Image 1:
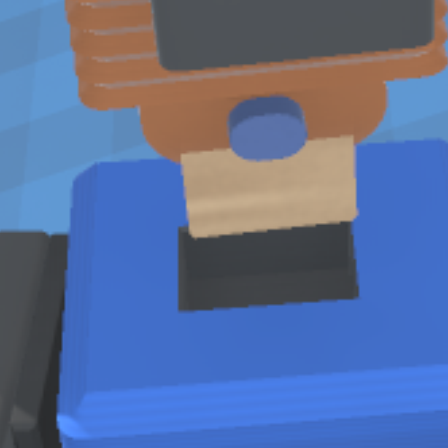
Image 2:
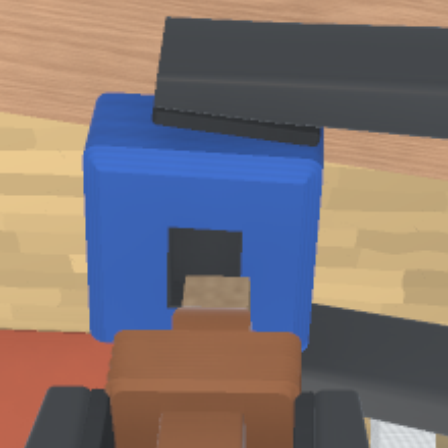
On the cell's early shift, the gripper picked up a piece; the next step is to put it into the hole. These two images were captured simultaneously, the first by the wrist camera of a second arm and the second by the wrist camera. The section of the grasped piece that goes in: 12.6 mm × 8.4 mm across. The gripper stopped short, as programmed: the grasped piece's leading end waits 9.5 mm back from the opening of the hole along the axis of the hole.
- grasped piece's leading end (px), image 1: (269, 195)
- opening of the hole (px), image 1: (266, 261)
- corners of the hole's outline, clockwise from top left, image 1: (181, 228), (346, 216), (355, 295), (181, 309)
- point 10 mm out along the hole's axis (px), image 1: (258, 167)
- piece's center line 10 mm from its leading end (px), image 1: (260, 92)
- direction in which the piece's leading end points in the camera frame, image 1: [0.01, 0.76, 0.65]
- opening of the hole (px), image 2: (204, 270)
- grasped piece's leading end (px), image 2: (219, 311)
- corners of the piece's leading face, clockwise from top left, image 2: (187, 275), (248, 276), (250, 345), (191, 344)
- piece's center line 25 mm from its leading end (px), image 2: (207, 443)
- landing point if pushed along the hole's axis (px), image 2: (223, 268)
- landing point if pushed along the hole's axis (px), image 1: (276, 283)

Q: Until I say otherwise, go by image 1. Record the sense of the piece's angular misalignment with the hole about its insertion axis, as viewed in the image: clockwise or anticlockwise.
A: anticlockwise

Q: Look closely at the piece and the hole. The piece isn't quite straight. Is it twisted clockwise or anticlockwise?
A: anticlockwise

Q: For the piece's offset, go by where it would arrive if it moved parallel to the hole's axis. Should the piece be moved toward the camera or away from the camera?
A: away from the camera

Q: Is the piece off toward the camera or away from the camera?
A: toward the camera

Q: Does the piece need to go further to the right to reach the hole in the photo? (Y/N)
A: N

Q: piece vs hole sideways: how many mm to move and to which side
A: 0.6 mm, left

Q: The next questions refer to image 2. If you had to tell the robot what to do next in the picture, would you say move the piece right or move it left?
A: I'd say move it left.
